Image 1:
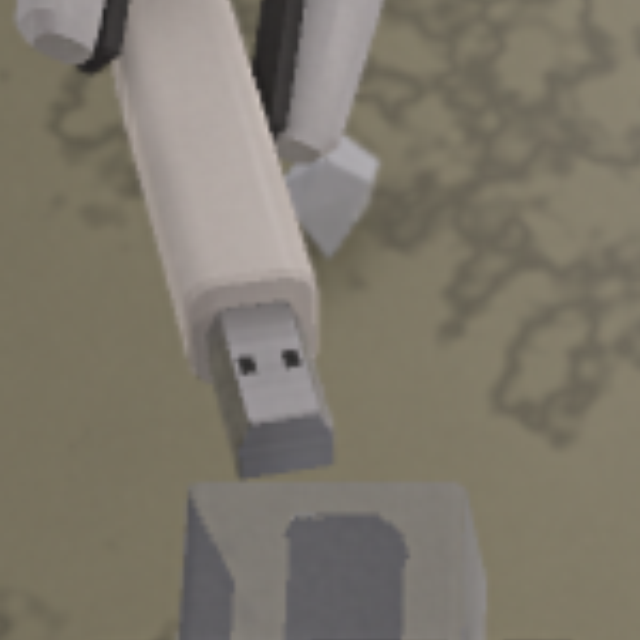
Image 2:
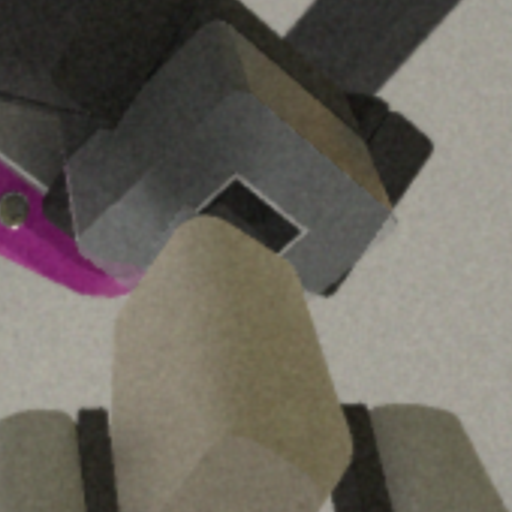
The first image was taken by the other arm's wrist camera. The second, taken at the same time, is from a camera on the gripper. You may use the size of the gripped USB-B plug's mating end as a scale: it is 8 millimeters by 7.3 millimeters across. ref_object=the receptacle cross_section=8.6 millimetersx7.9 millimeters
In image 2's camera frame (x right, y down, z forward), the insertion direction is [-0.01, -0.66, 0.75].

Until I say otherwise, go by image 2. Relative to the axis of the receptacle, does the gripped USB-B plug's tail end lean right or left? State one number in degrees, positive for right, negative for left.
-1
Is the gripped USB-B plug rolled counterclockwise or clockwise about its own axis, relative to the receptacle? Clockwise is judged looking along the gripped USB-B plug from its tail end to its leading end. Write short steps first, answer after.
Across its leading end, its midline runs from (158, 238) to (237, 289)
Matched to the receptacle, that would run from (163, 232) to (232, 295)
So it's rolled about 10° counterclockwise
Answer: Counterclockwise
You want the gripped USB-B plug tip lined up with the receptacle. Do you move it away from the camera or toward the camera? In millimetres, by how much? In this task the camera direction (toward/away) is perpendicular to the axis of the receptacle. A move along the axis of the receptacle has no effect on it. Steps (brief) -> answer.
Image 2: leading end at (198, 264), receptacle at (236, 234)
Image 1: leading end at (286, 446), receptacle at (344, 538)
Let g be the gap along the axis, d the offset away from image 2's camera, and s the offset to the right in image 2
s ≈ -3.7 mm
In image 2 it looks 1.4 mm out along the axis: 0.57 g + 0.82 d + 0.02 s = 1.4
In image 1 it looks 7.0 mm out along the axis: 0.91 g + 0.27 d - 0.31 s = 7.0
Solving: g = 7.4 mm, d = -3.4 mm
Answer: 3.4 mm away
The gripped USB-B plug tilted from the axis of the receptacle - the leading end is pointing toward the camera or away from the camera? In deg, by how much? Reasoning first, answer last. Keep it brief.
If it were straight, the gripped USB-B plug would be seen about 35° from end-on
It's seen about 16° from end-on
Its tail end leans 35 - 16 = 19° toward the camera, so its leading end points away from the camera
Answer: 19 deg away
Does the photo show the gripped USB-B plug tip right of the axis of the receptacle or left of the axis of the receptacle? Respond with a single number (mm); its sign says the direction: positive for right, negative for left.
-3.7
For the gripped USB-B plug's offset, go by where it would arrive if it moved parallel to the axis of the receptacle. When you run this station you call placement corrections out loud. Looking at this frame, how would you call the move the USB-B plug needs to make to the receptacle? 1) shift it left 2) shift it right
2
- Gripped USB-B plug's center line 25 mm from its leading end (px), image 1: (221, 216)
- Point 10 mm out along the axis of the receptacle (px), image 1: (349, 425)
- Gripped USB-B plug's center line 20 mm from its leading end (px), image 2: (209, 339)
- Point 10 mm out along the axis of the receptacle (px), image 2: (255, 300)
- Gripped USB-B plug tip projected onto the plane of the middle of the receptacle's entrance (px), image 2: (186, 216)
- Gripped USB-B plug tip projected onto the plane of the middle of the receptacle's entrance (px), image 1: (282, 530)
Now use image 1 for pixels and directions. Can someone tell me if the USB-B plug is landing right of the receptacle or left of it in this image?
It's landing left of it.
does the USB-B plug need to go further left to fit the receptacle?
no
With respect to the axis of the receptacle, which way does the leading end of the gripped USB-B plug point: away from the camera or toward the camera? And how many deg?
12 deg toward
